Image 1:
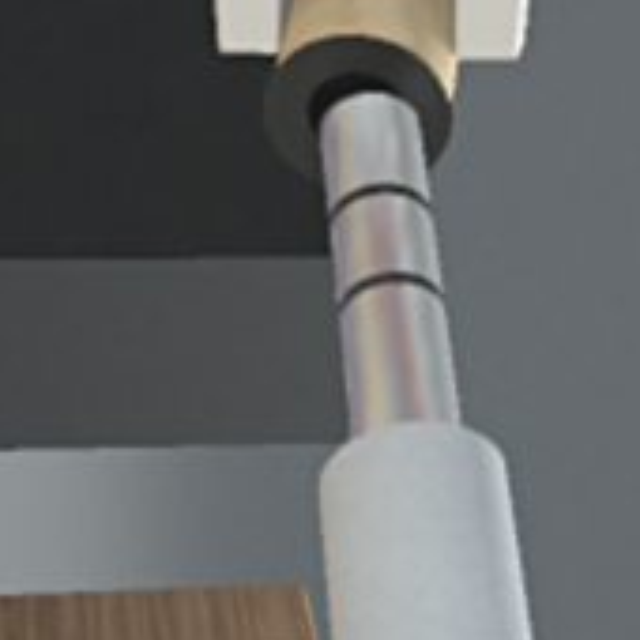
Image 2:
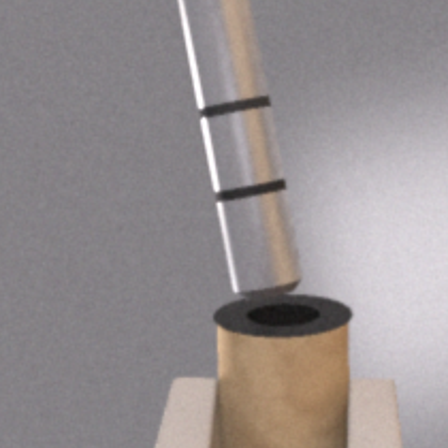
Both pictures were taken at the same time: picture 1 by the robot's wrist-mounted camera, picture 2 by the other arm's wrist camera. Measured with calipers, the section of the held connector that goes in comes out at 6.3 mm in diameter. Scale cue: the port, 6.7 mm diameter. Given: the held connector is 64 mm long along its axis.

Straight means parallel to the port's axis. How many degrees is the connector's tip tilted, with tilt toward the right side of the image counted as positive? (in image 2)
10°

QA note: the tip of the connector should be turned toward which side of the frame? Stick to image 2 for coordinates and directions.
Left

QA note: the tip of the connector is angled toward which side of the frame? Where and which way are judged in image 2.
Right

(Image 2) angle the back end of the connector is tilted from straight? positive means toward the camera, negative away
-11°

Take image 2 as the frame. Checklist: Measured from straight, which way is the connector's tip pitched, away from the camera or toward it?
The tip is pitched 11° toward the camera.

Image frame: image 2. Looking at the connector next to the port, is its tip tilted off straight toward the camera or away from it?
Its tip is tilted off toward the camera.

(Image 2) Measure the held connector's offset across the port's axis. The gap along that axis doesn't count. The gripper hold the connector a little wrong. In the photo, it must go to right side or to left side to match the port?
Right side

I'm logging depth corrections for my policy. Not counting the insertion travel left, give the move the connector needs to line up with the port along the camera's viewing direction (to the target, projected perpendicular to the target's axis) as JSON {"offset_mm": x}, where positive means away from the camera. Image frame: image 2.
{"offset_mm": 1.1}

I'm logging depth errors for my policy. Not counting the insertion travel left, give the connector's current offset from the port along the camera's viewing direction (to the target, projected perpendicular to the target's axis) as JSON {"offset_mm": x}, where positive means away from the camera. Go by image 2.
{"offset_mm": -1.1}

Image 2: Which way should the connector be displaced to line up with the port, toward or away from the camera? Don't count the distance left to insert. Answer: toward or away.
away
